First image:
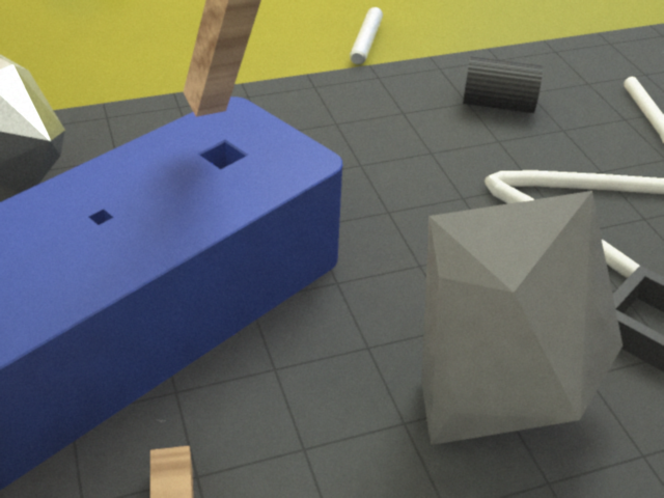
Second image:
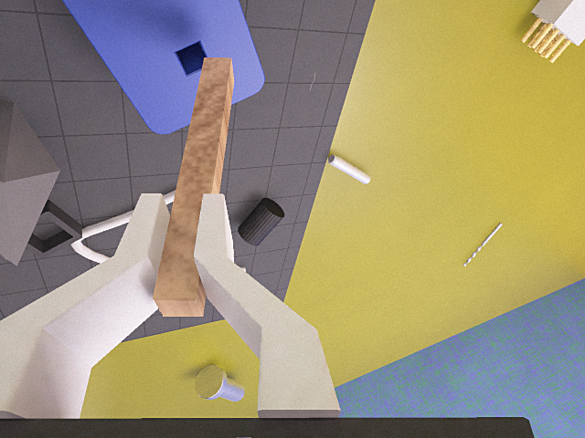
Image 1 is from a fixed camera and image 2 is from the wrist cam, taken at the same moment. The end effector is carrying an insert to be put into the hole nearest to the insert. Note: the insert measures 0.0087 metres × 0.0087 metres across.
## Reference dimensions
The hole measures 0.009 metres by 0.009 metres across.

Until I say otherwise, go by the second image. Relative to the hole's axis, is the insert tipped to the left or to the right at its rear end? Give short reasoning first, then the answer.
Leading end at [219, 69]
50 mm back along its center line: [200, 183]
If it were straight, that would be at [269, 159]
The difference has a component of 72.9 px to the left
At about 3.91 px/mm, that's 72.9 / 3.91 = 18.6 mm
Its rear end leans asin(18.6 / 50) = 22° that way, so its leading end points to the right
So: Left

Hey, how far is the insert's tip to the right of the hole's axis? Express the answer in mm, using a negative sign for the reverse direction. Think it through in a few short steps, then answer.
Leading end at [219, 69], hole at [193, 59]
Gap along the axis ≈ 13.5 mm
Pushed straight in, it lands at [209, 51]
Its miss has a component of 18.4 px to the right
Scale that way ≈ 2.87 px/mm
Offset = 18.4 / 2.87 = 6.4 mm
So: 6.4

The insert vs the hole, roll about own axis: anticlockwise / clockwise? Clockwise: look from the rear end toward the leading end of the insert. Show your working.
Across its leading end, its midline runs from [206, 68] to [233, 69]
Matched to the hole, that would run from [207, 71] to [232, 66]
So it's rolled about 15° clockwise
So: Clockwise

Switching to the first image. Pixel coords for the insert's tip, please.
[204, 102]

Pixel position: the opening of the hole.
[222, 154]

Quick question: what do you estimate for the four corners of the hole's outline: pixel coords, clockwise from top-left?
[199, 153], [225, 140], [246, 154], [220, 168]

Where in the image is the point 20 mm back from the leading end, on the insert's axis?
[219, 49]

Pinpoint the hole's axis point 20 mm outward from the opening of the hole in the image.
[219, 90]

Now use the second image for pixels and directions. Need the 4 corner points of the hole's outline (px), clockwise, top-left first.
[175, 52], [199, 41], [210, 65], [187, 75]

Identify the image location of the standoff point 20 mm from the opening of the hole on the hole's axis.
[206, 87]

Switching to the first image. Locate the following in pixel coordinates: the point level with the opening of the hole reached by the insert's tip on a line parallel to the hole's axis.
[207, 144]

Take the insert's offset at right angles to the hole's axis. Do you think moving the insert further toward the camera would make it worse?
No
